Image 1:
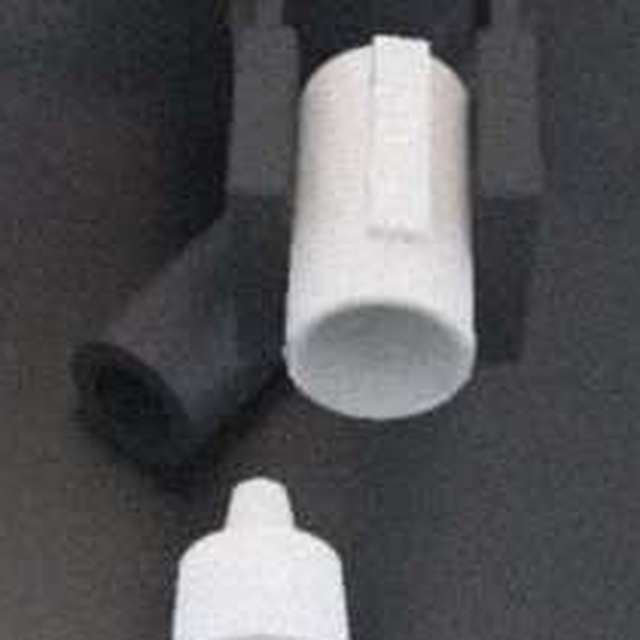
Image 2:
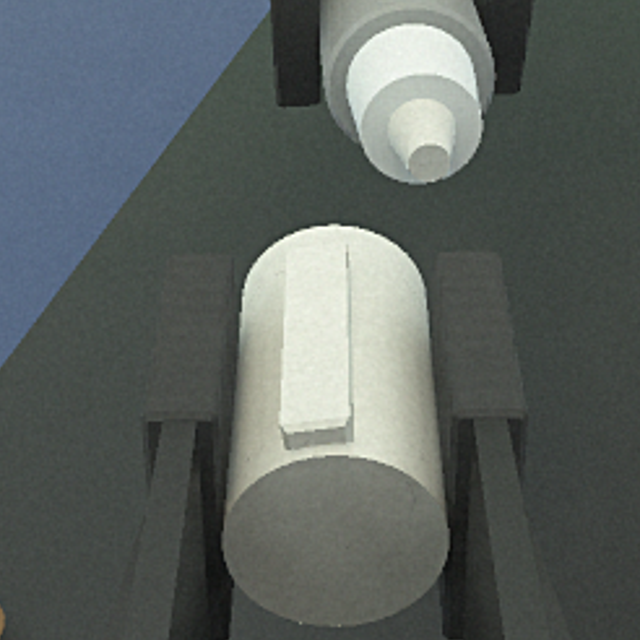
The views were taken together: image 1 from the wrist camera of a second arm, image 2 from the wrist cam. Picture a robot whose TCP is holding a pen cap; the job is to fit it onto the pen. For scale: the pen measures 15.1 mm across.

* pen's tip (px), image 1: x=259, y=495
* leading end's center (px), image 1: x=379, y=360
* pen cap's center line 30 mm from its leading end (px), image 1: x=383, y=139
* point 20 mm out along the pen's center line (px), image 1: x=258, y=319
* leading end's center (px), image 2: x=334, y=302
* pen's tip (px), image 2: x=429, y=163
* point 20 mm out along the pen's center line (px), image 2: x=452, y=260
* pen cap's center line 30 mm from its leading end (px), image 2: x=335, y=511
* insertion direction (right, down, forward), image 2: [-0.08, -0.48, 0.88]
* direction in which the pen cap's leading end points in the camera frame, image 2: [-0.02, -0.50, 0.87]
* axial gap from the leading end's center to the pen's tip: 18.8 mm
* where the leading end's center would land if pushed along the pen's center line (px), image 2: x=324, y=207
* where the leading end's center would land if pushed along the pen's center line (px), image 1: x=387, y=524
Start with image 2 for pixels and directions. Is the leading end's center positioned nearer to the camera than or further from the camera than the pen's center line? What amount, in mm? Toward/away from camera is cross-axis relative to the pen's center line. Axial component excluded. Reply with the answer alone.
further, 3.2 mm
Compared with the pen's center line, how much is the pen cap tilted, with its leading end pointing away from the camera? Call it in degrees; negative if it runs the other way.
-1
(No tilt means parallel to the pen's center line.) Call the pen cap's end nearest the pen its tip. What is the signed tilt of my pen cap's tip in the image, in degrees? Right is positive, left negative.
3°
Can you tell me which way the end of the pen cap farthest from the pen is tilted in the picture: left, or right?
Left
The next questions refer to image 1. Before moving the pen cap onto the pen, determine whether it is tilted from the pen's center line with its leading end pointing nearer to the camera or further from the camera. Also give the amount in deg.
nearer, 1°
